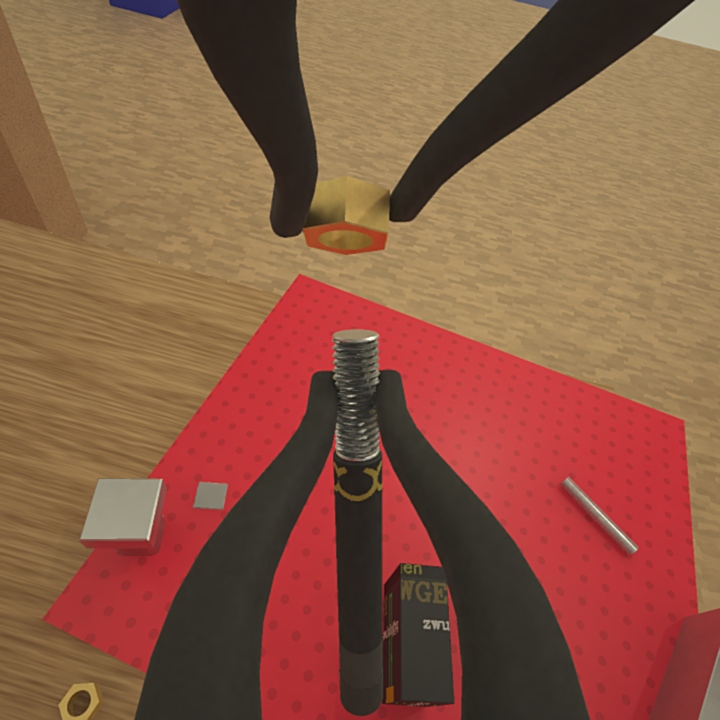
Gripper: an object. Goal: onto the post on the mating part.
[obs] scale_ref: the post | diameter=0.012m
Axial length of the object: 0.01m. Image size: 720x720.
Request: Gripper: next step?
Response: Swing the object's back end 3 deg left and 21 deg to the near side, pivoting on its leading end. Move the object 2.0 mm right. Then slide it straight on.
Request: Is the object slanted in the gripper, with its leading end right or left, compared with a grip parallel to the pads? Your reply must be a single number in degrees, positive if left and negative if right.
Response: +15
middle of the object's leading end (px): (345, 240)
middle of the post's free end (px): (355, 334)
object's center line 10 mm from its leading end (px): (347, 199)
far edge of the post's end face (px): (355, 329)
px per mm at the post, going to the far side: 0.9
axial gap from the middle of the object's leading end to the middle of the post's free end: 22.5 mm
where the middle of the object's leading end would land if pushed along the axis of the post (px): (347, 334)
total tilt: 21 deg
